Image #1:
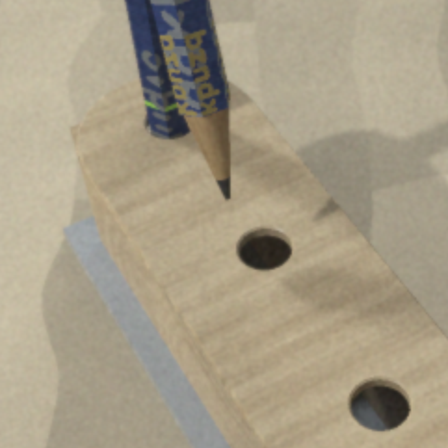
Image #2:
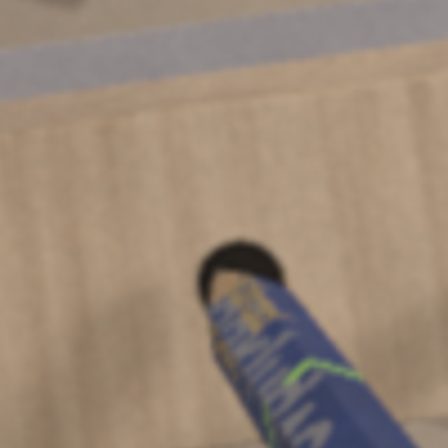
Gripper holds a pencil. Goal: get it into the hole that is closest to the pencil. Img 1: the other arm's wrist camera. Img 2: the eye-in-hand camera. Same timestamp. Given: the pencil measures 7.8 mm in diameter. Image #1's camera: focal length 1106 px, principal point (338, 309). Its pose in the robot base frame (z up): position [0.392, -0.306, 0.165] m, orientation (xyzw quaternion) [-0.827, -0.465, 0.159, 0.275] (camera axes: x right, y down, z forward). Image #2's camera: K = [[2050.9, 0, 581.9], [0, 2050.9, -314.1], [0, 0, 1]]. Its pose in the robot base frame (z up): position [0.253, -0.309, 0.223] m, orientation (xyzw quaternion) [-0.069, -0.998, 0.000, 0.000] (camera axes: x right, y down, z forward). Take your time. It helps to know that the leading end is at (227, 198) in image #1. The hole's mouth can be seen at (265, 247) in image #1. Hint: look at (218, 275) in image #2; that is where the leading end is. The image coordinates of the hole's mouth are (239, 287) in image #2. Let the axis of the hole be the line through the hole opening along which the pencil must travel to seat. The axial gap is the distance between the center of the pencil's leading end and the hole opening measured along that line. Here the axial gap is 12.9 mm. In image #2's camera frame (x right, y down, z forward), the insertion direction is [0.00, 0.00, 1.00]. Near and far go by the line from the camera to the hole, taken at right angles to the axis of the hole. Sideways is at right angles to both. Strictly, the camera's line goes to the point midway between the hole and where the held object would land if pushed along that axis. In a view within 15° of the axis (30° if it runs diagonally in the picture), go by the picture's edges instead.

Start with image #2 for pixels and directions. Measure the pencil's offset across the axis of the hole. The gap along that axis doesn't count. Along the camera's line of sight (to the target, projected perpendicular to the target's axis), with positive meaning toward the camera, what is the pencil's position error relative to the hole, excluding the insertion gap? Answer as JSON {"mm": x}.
{"mm": 4.3}

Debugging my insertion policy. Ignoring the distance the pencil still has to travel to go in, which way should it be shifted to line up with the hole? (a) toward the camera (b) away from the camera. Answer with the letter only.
b

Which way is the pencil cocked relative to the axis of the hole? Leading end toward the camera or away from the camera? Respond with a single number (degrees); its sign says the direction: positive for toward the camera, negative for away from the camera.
-11

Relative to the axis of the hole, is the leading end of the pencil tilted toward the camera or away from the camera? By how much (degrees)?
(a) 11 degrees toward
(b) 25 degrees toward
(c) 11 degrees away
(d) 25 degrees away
c

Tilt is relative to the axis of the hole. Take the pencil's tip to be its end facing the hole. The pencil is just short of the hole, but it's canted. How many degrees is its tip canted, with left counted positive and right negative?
+17°

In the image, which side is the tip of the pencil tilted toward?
Left
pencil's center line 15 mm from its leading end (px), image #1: (204, 102)
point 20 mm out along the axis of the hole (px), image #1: (256, 155)
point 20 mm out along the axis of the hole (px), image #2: (198, 359)
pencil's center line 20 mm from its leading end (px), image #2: (266, 343)
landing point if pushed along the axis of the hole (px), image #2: (243, 234)
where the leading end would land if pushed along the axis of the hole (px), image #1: (235, 255)

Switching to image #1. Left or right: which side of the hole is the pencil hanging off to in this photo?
left

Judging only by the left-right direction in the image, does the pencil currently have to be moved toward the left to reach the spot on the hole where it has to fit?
No
